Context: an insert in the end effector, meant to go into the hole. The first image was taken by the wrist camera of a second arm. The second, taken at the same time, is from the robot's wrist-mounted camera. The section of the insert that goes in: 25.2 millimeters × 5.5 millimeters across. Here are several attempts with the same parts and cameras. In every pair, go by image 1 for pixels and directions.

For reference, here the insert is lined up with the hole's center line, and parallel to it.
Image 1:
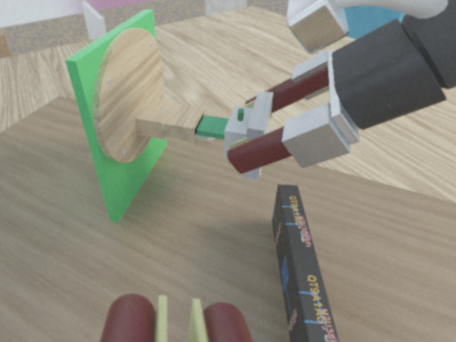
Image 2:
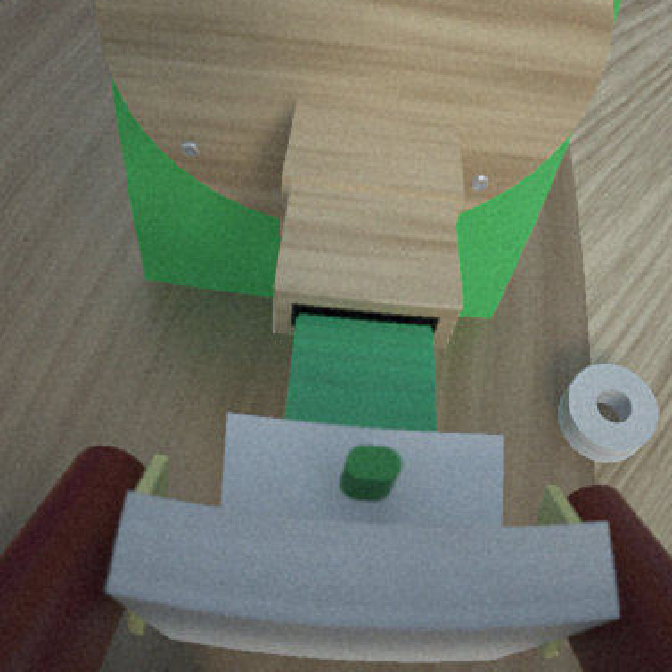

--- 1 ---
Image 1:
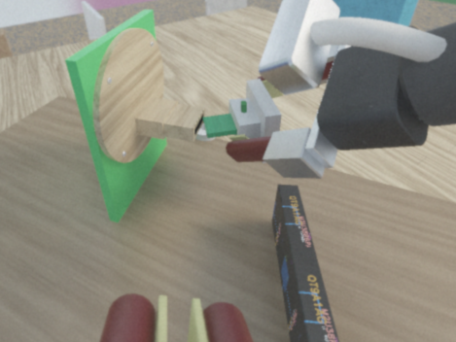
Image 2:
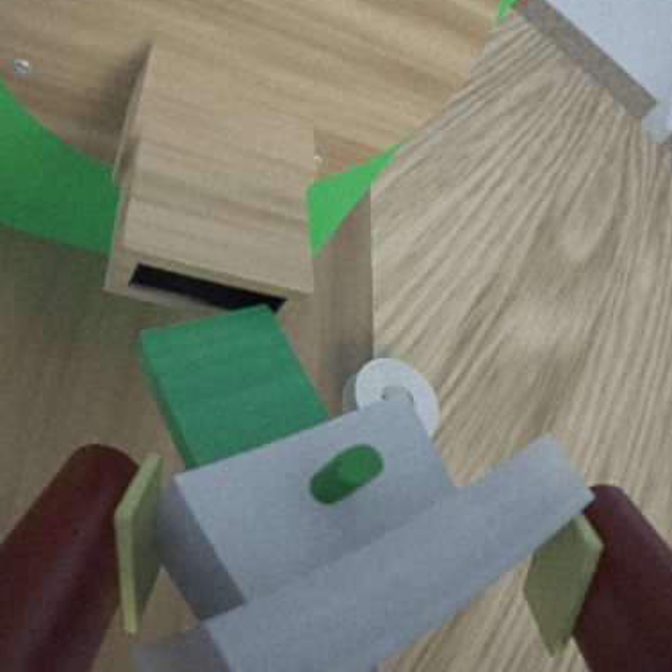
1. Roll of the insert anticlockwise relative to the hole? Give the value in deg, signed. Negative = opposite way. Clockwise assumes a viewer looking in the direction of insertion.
2.8
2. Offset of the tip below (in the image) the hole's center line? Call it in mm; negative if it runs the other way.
2.0
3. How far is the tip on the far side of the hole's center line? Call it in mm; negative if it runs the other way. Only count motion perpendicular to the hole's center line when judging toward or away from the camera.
1.3
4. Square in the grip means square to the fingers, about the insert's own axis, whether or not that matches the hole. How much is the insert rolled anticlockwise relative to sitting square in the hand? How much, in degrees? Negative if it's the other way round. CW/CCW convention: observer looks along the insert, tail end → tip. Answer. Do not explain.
-23.3
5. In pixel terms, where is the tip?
(204, 127)
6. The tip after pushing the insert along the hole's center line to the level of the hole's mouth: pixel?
(199, 126)

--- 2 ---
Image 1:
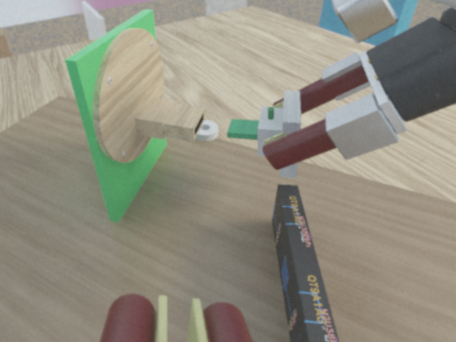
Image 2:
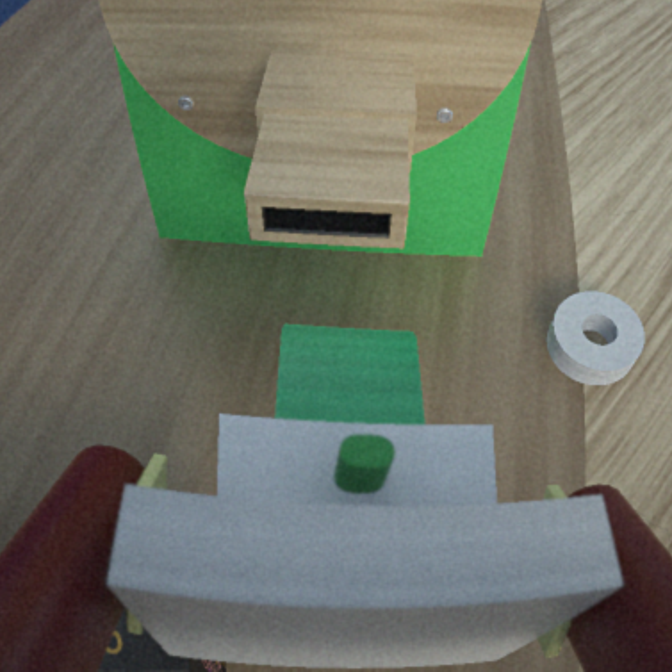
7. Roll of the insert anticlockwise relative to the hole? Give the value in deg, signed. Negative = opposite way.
-4.8
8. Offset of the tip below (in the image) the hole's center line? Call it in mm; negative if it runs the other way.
-1.2
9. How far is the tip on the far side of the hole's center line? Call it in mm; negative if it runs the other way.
6.8
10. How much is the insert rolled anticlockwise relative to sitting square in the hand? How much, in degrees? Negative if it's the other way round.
0.2
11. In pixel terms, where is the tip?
(229, 127)
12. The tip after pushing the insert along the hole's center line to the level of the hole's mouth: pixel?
(201, 123)

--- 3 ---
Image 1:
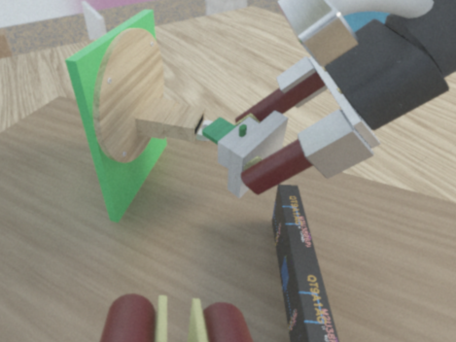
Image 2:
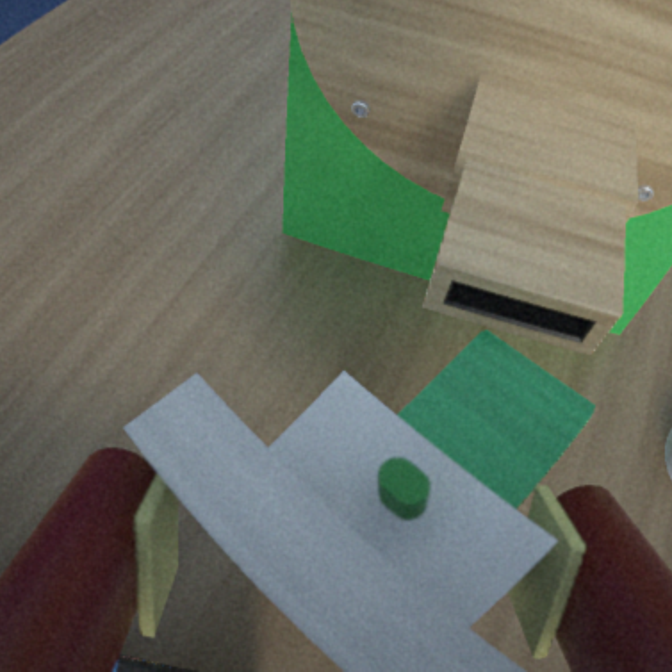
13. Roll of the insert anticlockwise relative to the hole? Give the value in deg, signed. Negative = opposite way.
7.7
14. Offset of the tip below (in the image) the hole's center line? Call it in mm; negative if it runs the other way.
-0.9
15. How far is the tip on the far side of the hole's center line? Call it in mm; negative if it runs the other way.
7.0
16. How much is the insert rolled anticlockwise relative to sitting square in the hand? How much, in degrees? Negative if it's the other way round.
11.8
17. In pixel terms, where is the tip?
(210, 125)
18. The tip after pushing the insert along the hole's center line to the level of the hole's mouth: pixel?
(201, 123)
